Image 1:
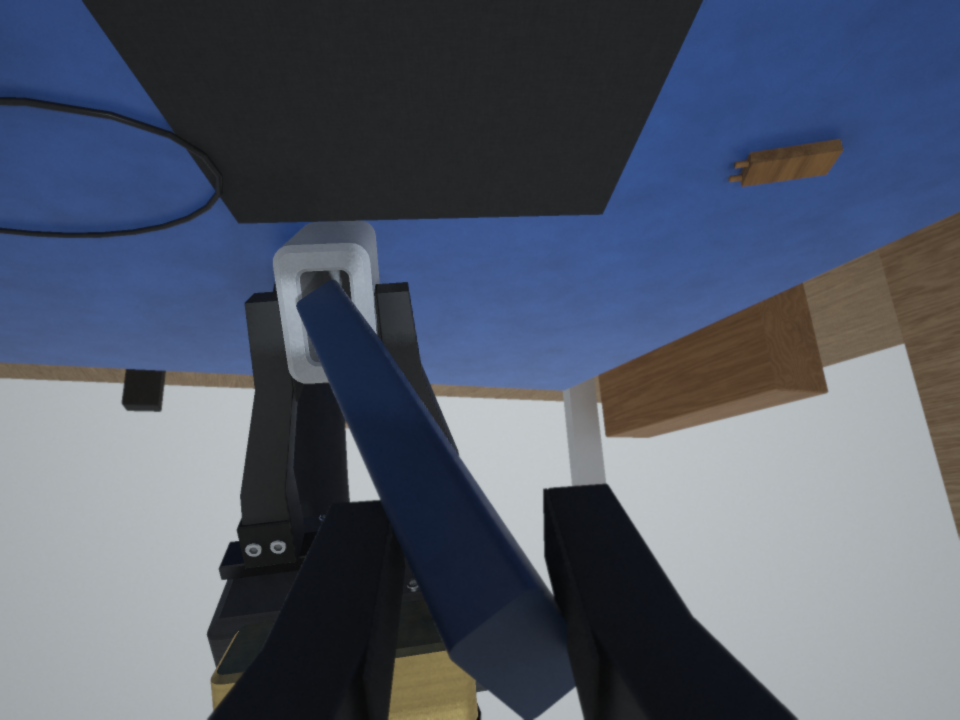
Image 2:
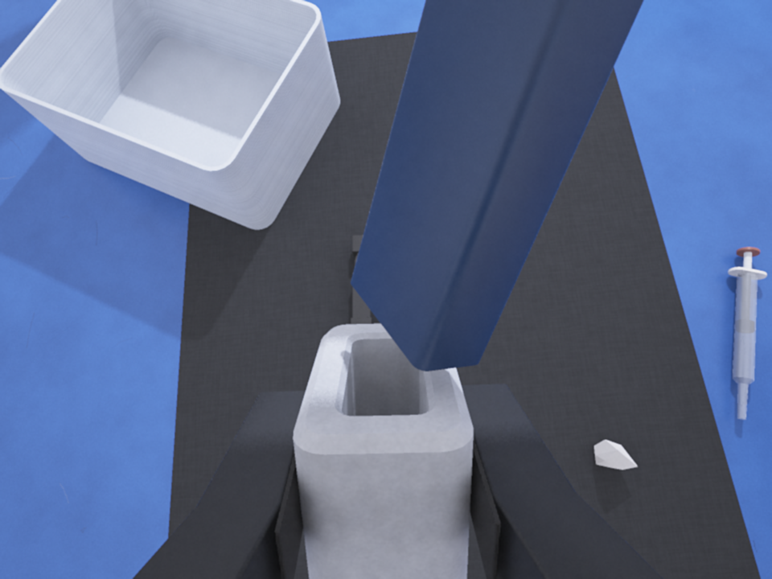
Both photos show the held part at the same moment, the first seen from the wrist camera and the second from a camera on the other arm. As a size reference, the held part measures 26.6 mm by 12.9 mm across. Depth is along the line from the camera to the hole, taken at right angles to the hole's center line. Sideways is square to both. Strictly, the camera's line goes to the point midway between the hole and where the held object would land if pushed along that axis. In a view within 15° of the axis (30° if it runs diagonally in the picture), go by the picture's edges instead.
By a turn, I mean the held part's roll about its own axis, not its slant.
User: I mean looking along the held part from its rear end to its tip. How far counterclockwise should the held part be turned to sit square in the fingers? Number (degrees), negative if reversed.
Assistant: -25
